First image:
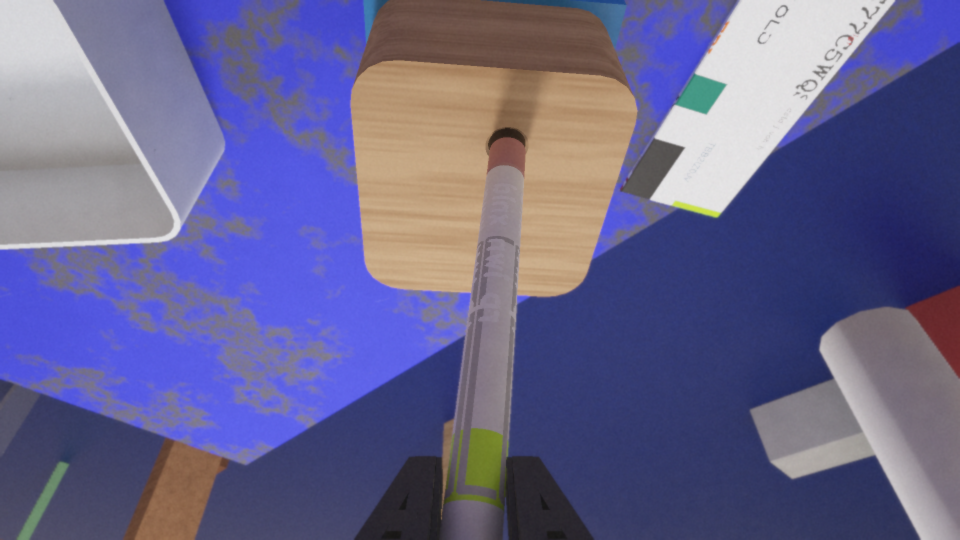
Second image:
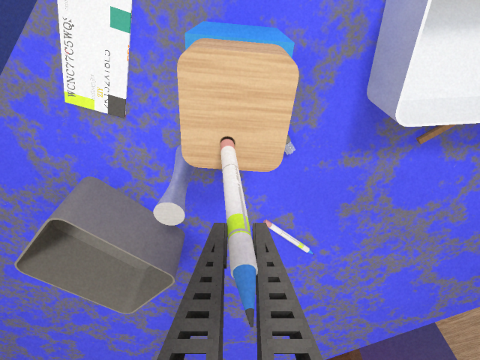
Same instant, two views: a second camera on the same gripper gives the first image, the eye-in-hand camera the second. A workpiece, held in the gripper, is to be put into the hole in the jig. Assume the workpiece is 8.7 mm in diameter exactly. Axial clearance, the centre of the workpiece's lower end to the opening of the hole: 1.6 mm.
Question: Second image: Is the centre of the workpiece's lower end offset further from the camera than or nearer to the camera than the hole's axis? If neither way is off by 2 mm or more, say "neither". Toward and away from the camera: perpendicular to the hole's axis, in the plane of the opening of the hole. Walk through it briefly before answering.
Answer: The second image: leading end at [227, 144], hole at [227, 143]
The first image: leading end at [507, 150], hole at [506, 146]
Let g be the gap along the axis, d the offset away from the second image's camera, and s the offset to the right in the second image
s ≈ -0.2 mm
In the second image it looks 0.7 mm out along the axis: 0.46 g + 0.89 d = 0.7
In the first image it looks 0.9 mm out along the axis: 0.55 g - 0.82 d - 0.18 s = 0.9
Solving: g = 1.5 mm, d = 0.0 mm
Answer: neither
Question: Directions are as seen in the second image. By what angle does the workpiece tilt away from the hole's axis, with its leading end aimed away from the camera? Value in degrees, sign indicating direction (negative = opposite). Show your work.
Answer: If it were straight, the workpiece would be seen about 27° from end-on
It's seen about 24° from end-on
Its rear end leans 27 - 24 = 3° nearer to the camera, so its leading end points further from the camera
Answer: 3
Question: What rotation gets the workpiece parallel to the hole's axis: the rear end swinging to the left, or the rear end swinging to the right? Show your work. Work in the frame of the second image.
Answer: Leading end at [227, 144]
50 mm back along its center line: [233, 188]
If it were straight, that would be at [222, 193]
The difference has a component of 9.8 px to the right
At about 2.12 px/mm, that's 9.8 / 2.12 = 4.6 mm
Its rear end leans asin(4.6 / 50) = 5° that way, so its leading end points to the left
Answer: left
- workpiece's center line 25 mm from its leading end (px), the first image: [501, 221]
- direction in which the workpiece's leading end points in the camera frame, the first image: [0.10, -0.75, 0.65]
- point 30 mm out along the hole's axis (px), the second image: [225, 169]
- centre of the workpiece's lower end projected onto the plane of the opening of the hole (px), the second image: [227, 143]
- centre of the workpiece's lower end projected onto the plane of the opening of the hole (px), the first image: [507, 146]
